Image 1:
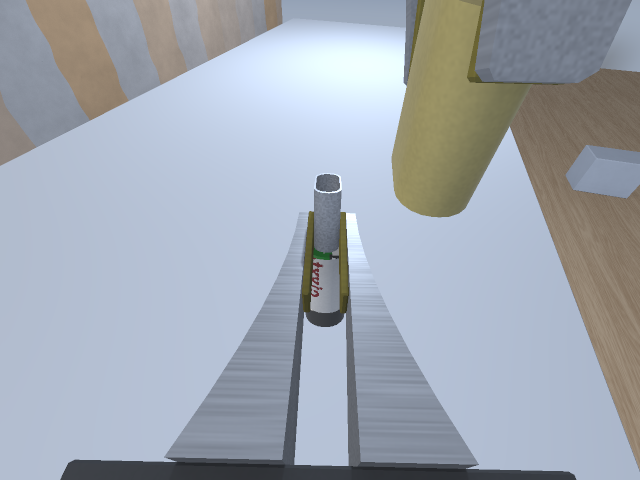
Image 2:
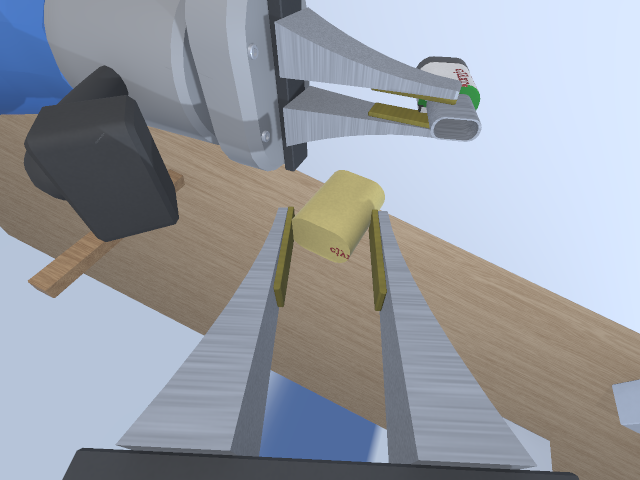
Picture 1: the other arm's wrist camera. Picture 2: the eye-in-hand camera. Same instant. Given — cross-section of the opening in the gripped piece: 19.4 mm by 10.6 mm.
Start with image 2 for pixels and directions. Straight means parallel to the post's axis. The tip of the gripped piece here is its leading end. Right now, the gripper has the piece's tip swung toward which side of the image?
Right

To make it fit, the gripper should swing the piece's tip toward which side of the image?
Left

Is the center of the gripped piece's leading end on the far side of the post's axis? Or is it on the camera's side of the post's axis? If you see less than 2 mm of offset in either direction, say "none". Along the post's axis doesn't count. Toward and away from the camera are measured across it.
far side

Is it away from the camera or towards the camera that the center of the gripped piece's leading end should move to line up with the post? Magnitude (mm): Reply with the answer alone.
12 mm towards

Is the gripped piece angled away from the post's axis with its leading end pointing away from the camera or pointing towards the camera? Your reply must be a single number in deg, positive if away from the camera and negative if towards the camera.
5

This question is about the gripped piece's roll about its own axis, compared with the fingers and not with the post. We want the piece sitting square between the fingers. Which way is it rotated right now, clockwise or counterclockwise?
Right now it's rotated clockwise, by 4°.

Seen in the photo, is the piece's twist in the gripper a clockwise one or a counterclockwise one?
It's a clockwise twist.

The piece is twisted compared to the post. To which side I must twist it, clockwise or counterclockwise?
Counterclockwise

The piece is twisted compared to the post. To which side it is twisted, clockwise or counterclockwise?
Clockwise
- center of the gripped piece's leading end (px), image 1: (427, 176)
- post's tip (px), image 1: (328, 182)
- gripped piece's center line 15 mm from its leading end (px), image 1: (452, 105)
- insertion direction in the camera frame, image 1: [-0.02, 0.85, 0.53]
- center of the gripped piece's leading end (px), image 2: (357, 189)
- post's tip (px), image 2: (455, 129)
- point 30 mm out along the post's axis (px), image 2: (469, 179)
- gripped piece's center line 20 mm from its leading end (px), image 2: (333, 221)
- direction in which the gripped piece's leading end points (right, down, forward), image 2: [0.48, -0.64, 0.60]
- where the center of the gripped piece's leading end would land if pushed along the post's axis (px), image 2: (360, 168)
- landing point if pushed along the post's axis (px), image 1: (414, 237)
